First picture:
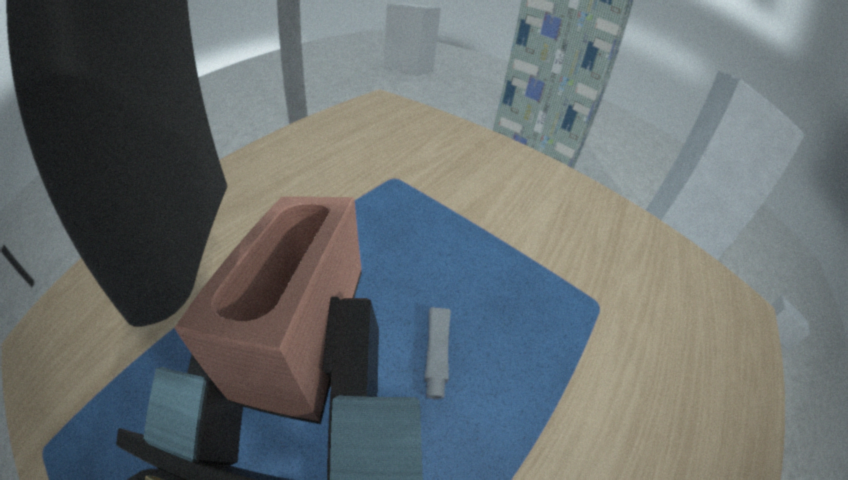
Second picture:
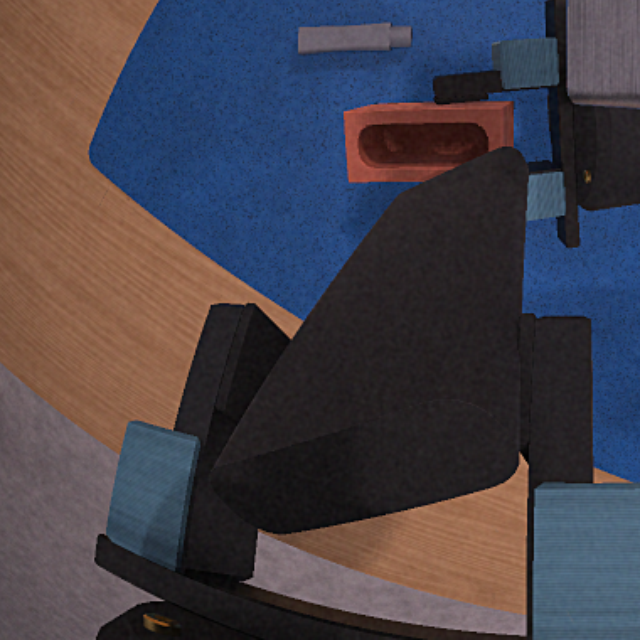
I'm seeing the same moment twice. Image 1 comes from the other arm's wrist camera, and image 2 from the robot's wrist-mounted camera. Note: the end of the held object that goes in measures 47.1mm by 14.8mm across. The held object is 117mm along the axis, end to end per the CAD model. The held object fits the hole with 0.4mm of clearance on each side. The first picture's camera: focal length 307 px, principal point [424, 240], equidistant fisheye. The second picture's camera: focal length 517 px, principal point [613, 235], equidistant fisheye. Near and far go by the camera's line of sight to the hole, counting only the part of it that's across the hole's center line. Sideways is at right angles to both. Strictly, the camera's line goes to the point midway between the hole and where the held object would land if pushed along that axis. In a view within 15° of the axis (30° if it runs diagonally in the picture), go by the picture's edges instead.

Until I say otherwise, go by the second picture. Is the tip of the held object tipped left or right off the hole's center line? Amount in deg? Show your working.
Tip at [458, 190]
50 mm back along its center line: [428, 255]
If it were straight, that would be at [411, 244]
The difference has a component of 15.9 px right
At about 4.05 px/mm, that's 15.9 / 4.05 = 3.9 mm
Its tail end leans asin(3.9 / 50) = 4° that way, so its tip points left
Answer: Left, 4°
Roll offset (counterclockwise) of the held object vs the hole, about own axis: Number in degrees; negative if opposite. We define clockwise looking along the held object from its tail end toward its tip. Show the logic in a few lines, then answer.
Across its tip, its midline runs from [448, 170] to [468, 210]
Matched to the hole, that would run from [457, 168] to [460, 212]
So it's rolled about 23° counterclockwise
Answer: 23
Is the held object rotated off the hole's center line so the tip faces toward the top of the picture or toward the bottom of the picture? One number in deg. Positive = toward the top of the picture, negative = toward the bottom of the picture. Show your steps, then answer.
Tip at [458, 190]
50 mm back along its center line: [428, 255]
If it were straight, that would be at [411, 244]
The difference has a component of 11.2 px toward the bottom of the picture
At about 4.12 px/mm, that's 11.2 / 4.12 = 2.7 mm
Its tail end leans asin(2.7 / 50) = 3° that way, so its tip points toward the top of the picture
Answer: 3
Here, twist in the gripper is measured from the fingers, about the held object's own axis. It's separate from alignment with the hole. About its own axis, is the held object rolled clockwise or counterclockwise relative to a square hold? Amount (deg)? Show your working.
Across its tip, its midline runs from [448, 170] to [468, 210]
Square in the fingers, that would run from [457, 168] to [460, 212]
So it's rolled about 21° counterclockwise
Answer: Counterclockwise, 21°
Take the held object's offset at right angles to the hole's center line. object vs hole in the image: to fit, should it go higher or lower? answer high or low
high
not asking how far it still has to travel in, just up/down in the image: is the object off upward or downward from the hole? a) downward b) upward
a
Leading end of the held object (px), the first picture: [182, 235]
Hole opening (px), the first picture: [278, 247]
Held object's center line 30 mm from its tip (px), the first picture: [130, 89]
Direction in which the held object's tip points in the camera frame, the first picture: [0.02, 0.80, 0.61]
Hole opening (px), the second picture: [420, 146]
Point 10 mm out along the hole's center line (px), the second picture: [411, 151]
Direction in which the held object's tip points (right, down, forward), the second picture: [-0.14, -0.38, 0.92]
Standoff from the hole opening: 13.3 mm
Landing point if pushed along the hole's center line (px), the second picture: [467, 181]
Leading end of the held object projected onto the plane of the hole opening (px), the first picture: [204, 286]
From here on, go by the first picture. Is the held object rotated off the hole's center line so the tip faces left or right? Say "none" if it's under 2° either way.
Right
